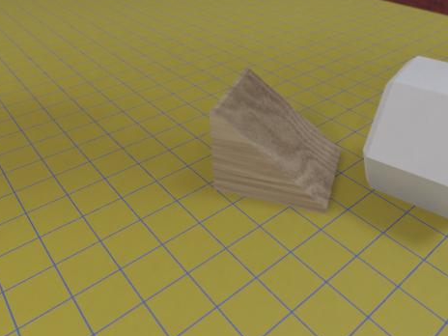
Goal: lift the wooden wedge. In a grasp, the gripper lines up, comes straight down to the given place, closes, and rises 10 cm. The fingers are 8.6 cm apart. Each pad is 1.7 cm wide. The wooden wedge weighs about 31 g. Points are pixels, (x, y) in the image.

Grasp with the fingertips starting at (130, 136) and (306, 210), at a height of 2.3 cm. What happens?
The fingers miss it, and close on air.
